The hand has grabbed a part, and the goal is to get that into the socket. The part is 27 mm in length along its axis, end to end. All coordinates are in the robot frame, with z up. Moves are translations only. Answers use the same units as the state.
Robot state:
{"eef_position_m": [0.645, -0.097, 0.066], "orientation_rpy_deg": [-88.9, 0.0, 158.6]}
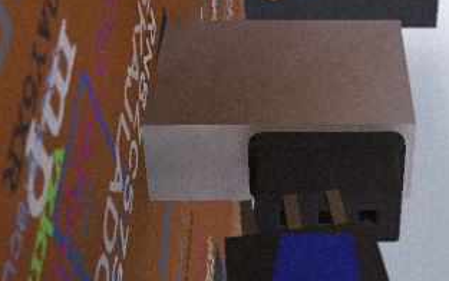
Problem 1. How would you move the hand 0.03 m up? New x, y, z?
[0.645, -0.097, 0.096]
